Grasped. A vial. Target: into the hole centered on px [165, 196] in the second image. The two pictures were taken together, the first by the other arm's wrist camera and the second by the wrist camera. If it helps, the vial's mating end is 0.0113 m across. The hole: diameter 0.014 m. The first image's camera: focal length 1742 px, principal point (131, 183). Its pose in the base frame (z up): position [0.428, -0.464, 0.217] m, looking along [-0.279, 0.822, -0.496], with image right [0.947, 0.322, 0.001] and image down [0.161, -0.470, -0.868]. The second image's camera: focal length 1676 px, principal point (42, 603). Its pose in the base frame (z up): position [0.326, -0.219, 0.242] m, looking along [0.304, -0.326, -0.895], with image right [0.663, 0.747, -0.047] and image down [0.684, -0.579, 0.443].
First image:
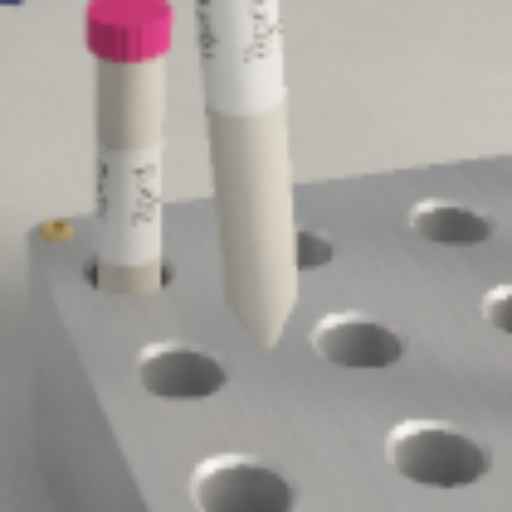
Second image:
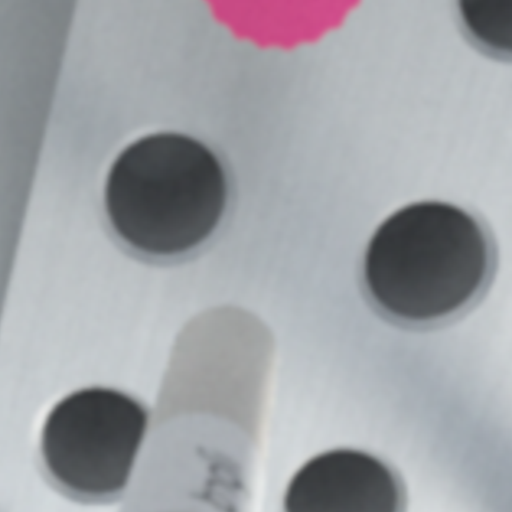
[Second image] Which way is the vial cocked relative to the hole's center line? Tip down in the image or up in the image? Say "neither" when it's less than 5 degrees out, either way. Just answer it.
neither

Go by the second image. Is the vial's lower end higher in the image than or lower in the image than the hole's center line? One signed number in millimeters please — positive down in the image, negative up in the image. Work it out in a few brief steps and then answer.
Tip at (231, 330), hole at (165, 196)
Gap along the axis ≈ 9.9 mm
Pushed straight in, it lands at (226, 305)
Its miss has a component of 108.4 px down in the image
Scale that way ≈ 8.59 px/mm
Offset = 108.4 / 8.59 = 12.6 mm
Final answer: 12.6

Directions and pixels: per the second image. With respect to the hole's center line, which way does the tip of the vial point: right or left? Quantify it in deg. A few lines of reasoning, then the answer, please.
Tip at (231, 330)
50 mm back along its center line: (194, 494)
If it were straight, that would be at (262, 505)
The difference has a component of 68.9 px left
At about 11.82 px/mm, that's 68.9 / 11.82 = 5.8 mm
Its back end leans asin(5.8 / 50) = 7° that way, so its tip points right
Final answer: right, 7 degrees

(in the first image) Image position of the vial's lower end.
(265, 345)

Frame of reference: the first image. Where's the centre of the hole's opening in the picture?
(180, 369)

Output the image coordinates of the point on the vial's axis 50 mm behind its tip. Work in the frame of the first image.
(241, 66)

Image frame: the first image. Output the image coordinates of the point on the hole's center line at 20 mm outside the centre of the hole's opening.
(182, 265)

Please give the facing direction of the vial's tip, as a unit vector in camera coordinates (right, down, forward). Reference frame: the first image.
[0.11, 0.84, 0.53]

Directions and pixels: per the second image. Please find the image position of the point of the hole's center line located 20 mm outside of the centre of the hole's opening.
(169, 240)

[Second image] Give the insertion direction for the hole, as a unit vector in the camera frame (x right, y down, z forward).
[0.05, -0.44, 0.90]

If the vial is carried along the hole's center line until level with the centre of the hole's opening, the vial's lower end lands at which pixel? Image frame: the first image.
(262, 396)
